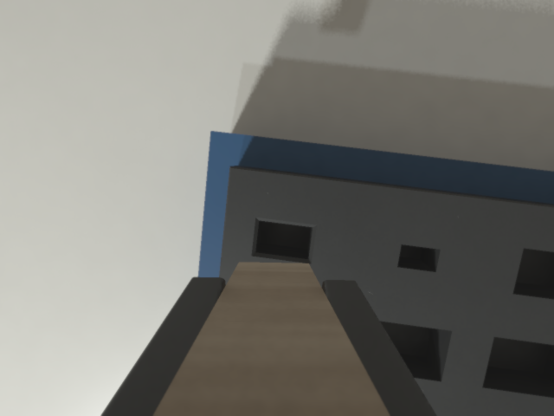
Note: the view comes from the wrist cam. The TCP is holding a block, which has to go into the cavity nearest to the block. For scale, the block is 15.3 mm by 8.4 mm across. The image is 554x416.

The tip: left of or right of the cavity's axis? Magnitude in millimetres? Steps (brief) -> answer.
Tip at (273, 281), cavity at (283, 240)
Gap along the axis ≈ 37.8 mm
Pushed straight in, it lands at (281, 240)
Its miss has a component of 2.7 px left
Scale that way ≈ 2.99 px/mm
Offset = 2.7 / 2.99 = 0.9 mm
Answer: left, 0.9 mm
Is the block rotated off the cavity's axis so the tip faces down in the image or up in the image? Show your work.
Tip at (273, 281)
30 mm back along its center line: (272, 338)
If it were straight, that would be at (258, 363)
The difference has a component of 24.5 px up in the image
At about 7.08 px/mm, that's 24.5 / 7.08 = 3.5 mm
Its rear end leans asin(3.5 / 30) = 7° that way, so its tip points down in the image
Answer: down
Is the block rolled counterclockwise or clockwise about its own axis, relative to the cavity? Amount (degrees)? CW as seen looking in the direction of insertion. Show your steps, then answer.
Across its tip, its midline runs from (238, 280) to (308, 281)
Matched to the cavity, that would run from (239, 277) to (307, 285)
So it's rolled about 6° counterclockwise
Answer: counterclockwise, 6 degrees
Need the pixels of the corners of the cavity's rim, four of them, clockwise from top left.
(258, 221), (312, 228), (308, 260), (255, 253)
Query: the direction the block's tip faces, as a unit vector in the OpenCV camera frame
[-0.01, -0.03, 1.00]
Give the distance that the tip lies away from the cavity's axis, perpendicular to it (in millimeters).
0.9 mm
